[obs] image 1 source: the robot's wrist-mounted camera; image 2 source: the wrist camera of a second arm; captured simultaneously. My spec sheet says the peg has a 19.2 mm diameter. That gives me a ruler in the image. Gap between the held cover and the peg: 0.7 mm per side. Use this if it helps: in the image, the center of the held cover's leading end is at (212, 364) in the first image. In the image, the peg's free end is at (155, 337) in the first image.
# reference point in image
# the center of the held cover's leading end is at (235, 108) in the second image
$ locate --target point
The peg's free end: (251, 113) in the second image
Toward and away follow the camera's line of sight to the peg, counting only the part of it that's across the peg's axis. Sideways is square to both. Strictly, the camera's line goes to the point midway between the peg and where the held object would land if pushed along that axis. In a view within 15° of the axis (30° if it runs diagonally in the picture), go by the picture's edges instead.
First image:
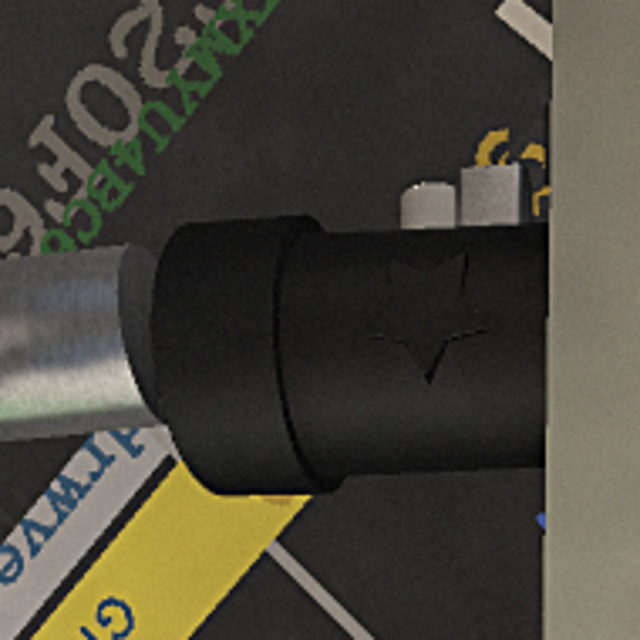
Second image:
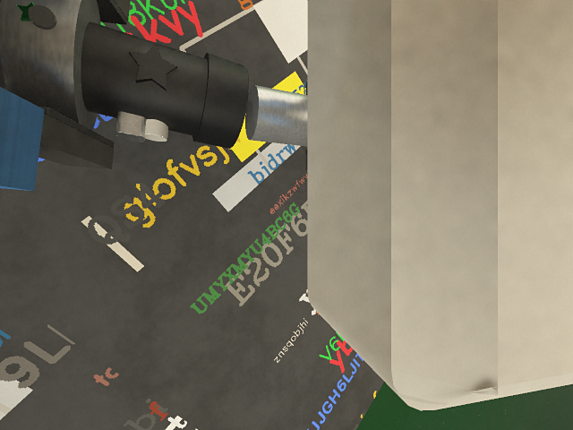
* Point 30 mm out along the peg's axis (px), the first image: (419, 309)
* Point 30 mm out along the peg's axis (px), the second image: (162, 99)
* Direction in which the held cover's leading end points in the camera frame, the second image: [0.89, 0.09, 0.45]
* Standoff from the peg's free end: 5 mm
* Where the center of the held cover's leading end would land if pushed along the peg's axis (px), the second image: (248, 111)
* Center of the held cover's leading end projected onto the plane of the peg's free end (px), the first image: (170, 369)
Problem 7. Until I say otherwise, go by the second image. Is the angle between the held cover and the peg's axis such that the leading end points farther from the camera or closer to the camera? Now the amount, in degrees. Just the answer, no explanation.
Farther, 2.9°
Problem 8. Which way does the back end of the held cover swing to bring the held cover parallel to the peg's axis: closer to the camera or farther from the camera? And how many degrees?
Farther, 2.9°
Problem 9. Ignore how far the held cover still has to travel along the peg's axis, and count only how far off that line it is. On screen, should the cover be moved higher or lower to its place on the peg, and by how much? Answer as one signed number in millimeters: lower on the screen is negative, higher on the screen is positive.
-1 mm
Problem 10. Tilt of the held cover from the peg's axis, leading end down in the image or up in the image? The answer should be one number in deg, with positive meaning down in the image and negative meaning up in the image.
6.2
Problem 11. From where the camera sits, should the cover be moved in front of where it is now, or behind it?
in front
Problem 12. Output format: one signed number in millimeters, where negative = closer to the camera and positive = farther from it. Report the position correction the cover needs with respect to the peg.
-5
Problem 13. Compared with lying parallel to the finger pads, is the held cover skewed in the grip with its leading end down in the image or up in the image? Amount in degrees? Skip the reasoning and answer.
0.0°
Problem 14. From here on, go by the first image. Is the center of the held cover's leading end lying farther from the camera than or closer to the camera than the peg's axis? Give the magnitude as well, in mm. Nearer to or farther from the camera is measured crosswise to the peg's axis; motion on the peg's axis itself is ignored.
Farther, 3 mm
